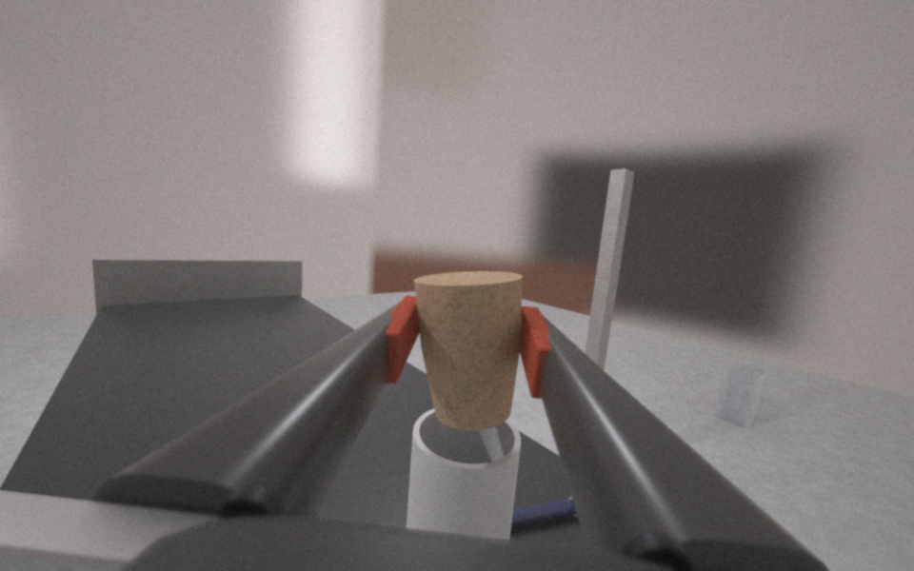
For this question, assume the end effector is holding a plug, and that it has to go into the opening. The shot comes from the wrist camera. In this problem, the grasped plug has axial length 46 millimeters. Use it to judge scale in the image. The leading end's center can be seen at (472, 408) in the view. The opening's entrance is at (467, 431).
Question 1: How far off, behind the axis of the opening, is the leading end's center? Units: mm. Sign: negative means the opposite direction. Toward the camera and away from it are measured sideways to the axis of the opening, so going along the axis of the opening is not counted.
0
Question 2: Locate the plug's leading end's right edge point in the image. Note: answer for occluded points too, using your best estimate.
(511, 409)
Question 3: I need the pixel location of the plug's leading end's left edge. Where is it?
(435, 408)
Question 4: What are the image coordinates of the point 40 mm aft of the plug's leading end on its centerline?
(468, 295)
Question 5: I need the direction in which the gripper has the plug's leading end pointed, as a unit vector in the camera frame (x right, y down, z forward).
[0.04, 0.99, 0.14]
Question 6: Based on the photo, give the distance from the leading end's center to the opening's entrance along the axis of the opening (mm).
9 mm
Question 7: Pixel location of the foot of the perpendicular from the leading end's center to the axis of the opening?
(469, 408)
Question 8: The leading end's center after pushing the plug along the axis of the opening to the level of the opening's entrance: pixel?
(470, 432)
